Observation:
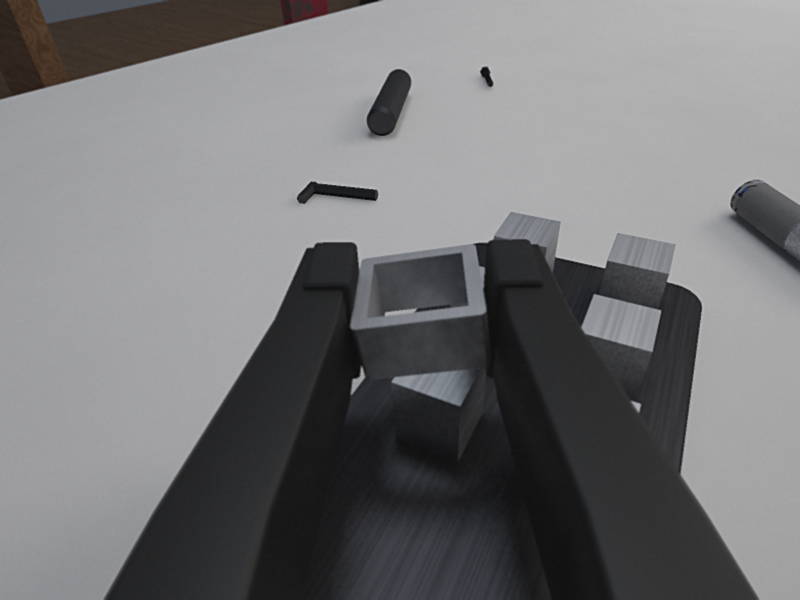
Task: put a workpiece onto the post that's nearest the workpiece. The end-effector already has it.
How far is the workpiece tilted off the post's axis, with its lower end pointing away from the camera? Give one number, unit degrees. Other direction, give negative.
-2.4

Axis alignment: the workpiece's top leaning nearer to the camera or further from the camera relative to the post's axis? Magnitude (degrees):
Further, 2.4°

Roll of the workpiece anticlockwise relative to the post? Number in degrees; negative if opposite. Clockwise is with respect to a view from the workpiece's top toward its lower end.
25.8

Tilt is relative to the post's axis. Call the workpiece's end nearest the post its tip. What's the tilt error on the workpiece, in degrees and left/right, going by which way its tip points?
7.7° right

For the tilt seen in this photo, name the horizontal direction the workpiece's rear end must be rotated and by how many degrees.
Right, 7.7°

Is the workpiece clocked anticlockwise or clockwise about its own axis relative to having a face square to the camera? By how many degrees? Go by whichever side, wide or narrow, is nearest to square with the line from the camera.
Clockwise, 6.2°

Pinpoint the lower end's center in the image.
(426, 333)

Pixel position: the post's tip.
(440, 369)

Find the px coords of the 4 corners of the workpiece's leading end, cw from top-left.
(373, 306), (480, 292), (492, 367), (364, 381)

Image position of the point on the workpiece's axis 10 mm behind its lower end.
(419, 296)

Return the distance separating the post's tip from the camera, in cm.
12.5 cm

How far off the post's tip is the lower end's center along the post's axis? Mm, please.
10.1 mm

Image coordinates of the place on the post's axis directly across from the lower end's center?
(440, 336)

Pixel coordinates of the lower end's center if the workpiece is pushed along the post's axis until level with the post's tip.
(427, 366)
